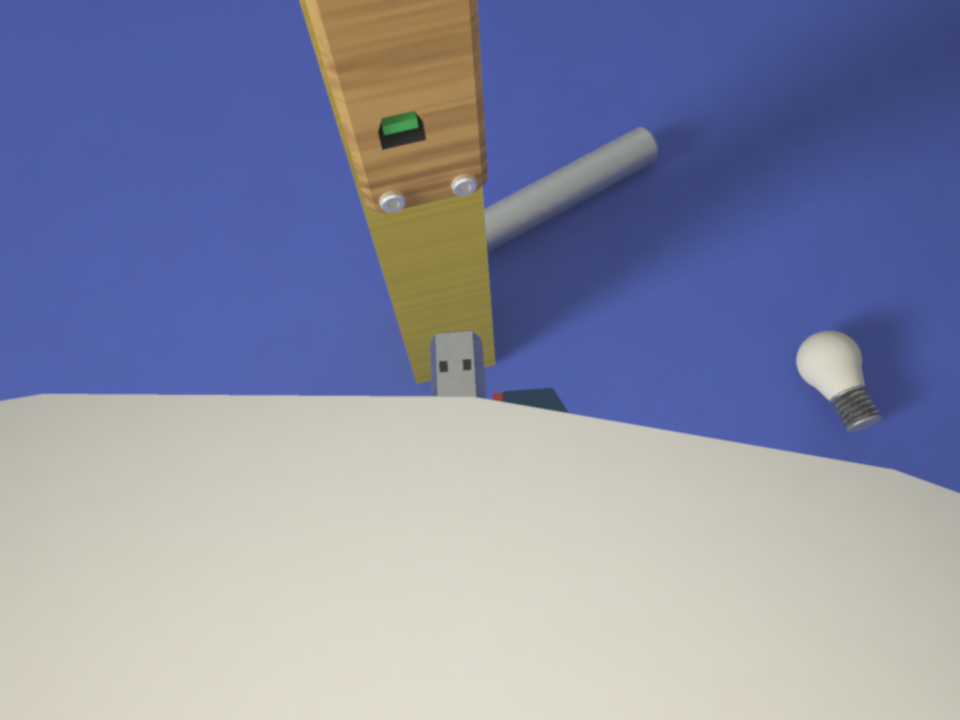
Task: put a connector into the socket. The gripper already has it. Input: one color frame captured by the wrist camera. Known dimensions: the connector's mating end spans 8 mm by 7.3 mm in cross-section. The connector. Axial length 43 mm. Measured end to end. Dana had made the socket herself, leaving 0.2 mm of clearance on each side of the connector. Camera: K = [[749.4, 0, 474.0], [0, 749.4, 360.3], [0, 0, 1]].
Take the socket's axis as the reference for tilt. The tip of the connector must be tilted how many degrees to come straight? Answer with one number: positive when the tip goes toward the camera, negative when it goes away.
-2.5°
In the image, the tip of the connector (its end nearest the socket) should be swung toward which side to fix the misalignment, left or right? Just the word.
left
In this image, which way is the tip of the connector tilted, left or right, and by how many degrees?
Right, 10.9 degrees
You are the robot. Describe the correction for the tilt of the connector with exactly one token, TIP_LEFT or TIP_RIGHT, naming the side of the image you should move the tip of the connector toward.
TIP_LEFT
